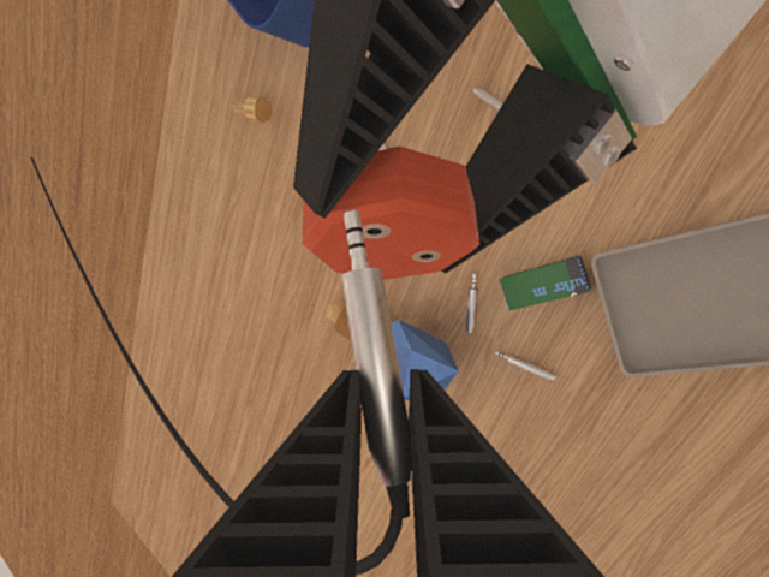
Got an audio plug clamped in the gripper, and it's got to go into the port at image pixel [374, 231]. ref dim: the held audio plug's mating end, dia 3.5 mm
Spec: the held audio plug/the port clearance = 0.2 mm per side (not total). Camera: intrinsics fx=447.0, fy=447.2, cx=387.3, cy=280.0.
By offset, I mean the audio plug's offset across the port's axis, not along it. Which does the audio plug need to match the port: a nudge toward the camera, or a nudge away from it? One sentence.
It needs a nudge away from the camera.
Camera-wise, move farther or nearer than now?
Farther
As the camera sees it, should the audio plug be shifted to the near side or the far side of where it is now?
the far side
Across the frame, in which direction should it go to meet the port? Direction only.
right
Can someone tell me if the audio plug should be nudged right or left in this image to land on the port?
It should be nudged right.
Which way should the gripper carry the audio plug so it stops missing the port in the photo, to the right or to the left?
It should carry it to the right.
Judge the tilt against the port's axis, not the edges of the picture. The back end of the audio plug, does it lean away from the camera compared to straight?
Yes
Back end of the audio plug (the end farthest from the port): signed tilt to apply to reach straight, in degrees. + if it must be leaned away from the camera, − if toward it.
-7°
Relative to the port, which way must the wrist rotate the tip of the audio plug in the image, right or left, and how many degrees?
Right, 8 degrees
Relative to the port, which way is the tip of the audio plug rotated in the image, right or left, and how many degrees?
Left, 8 degrees
